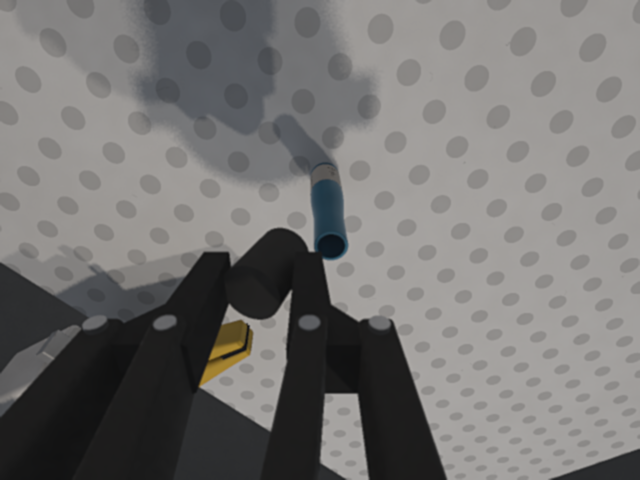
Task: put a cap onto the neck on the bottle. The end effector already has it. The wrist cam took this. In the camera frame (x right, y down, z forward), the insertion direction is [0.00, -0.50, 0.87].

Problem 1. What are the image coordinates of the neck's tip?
(331, 246)

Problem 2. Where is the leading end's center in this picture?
(284, 251)

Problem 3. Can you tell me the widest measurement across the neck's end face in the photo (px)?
35 px

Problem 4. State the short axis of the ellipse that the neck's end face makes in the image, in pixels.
30 px

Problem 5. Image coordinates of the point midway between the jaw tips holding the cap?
(264, 271)

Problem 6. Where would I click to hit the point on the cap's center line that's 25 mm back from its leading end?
(253, 290)

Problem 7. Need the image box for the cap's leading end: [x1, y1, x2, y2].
[260, 227, 309, 273]

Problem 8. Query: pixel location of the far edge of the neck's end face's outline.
(330, 260)

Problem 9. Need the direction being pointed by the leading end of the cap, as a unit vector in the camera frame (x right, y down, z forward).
[0.30, -0.44, 0.85]

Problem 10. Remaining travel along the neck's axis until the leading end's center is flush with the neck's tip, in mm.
8 mm

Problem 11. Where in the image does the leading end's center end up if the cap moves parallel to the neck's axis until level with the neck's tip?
(286, 240)

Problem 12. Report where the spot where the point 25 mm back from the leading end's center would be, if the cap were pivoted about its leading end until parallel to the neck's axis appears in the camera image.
(278, 295)

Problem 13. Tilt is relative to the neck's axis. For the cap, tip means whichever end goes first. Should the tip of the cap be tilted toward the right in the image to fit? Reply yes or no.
no

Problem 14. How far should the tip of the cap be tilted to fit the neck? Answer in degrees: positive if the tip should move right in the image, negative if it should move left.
-18°

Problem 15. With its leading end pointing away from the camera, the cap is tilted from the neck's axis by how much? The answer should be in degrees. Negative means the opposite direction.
2

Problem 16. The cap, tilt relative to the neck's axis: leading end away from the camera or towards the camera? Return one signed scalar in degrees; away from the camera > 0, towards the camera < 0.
2

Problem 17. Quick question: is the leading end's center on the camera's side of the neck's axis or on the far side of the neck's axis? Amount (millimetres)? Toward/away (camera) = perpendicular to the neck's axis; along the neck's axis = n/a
Camera's side, 2 mm

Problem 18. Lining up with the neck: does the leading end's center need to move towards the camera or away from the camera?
Away
